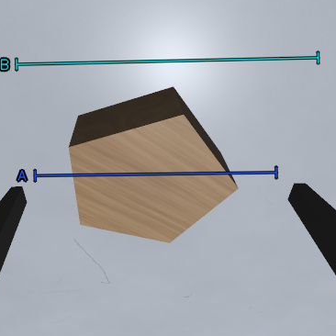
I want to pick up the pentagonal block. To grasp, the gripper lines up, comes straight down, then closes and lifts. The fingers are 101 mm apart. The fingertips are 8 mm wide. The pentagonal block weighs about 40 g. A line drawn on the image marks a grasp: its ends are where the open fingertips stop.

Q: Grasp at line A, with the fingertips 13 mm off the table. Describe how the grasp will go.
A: It's held firmly, and lifts cleanly.
